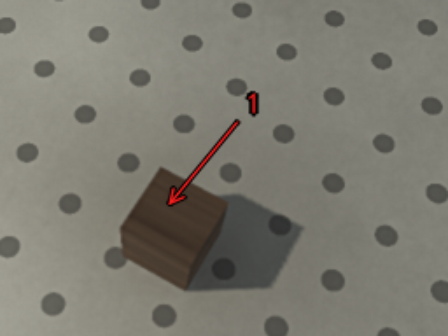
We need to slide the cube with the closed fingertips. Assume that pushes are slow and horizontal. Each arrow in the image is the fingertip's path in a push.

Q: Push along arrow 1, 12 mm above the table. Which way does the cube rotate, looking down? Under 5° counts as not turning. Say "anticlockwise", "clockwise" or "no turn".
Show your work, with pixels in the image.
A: The push goes from (237, 122) to (170, 203).
In the image, it goes mostly down.
The center of mass is at (173, 230).
The push's line passes left of the center of mass.
Pushing down, left of the center of mass, turns it counterclockwise.
Answer: anticlockwise
